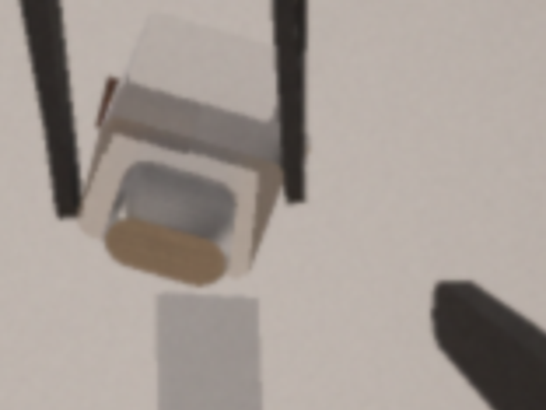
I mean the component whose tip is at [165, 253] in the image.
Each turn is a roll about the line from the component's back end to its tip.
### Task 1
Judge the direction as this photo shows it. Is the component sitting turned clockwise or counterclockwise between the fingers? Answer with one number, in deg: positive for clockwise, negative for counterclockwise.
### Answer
23

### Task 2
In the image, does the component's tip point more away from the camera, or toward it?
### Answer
toward
